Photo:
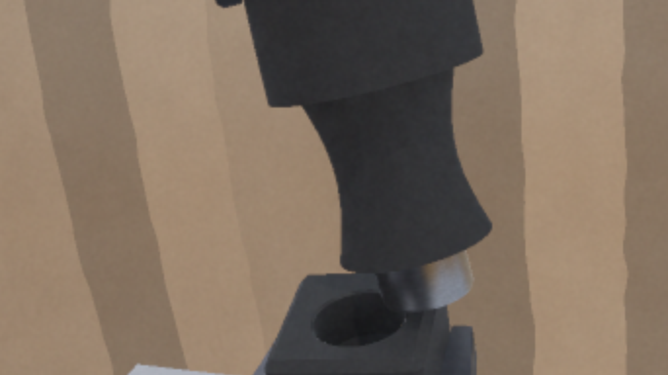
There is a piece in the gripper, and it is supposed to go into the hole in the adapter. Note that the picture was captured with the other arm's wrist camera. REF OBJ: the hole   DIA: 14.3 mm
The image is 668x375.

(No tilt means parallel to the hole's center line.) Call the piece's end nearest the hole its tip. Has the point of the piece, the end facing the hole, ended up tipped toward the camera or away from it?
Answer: Toward the camera
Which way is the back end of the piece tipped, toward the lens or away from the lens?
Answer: Away from the lens
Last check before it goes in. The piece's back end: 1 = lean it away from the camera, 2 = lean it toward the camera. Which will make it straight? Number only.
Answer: 2
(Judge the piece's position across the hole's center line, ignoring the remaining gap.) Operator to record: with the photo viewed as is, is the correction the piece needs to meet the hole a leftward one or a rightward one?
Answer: Leftward
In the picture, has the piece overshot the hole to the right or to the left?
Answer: It has overshot to the right.
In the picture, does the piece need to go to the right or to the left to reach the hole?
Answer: It needs to go to the left.
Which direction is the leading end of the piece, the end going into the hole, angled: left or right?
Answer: right
